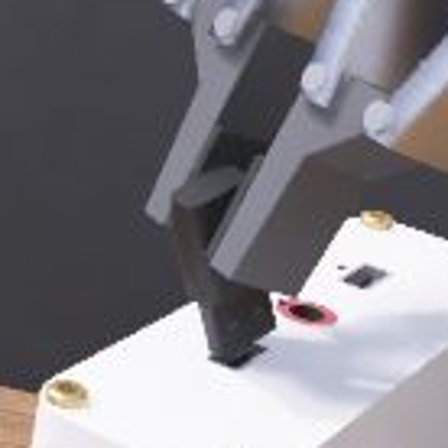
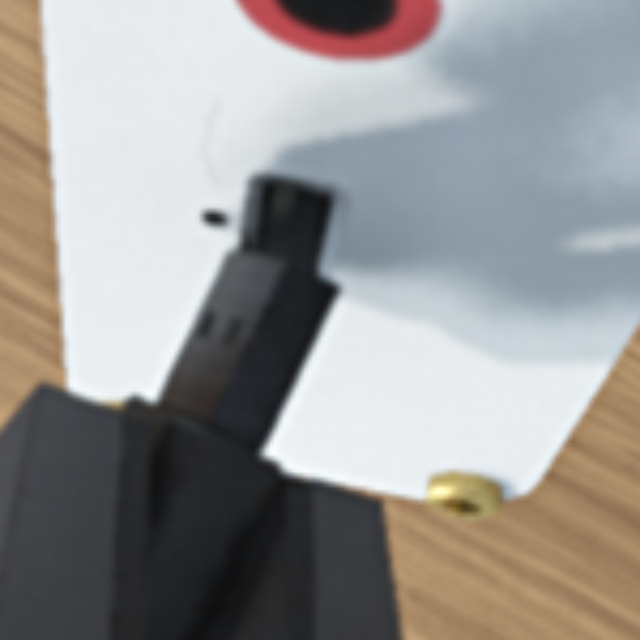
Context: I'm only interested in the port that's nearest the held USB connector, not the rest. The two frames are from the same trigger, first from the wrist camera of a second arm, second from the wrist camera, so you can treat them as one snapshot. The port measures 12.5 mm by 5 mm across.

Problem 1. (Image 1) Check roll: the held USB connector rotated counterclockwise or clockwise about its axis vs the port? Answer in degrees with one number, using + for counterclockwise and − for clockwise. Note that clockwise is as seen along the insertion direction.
-25
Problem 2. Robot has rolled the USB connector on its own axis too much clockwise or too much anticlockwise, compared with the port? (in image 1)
clockwise
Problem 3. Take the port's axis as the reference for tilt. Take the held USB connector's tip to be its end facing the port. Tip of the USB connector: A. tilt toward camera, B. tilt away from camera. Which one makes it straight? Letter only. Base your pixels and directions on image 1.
A
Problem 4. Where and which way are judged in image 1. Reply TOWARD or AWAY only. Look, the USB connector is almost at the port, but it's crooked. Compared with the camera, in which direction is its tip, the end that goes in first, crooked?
AWAY
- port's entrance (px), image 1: (240, 354)
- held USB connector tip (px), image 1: (243, 340)
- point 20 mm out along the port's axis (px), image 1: (264, 247)
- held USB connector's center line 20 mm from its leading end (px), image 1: (221, 243)
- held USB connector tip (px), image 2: (283, 266)
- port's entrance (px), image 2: (290, 232)
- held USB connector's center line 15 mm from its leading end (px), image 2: (187, 467)
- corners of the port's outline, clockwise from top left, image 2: (261, 178), (337, 194), (317, 280), (248, 266)
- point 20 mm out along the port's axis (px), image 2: (233, 503)
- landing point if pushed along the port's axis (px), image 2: (290, 232)
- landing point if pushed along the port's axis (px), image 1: (240, 354)
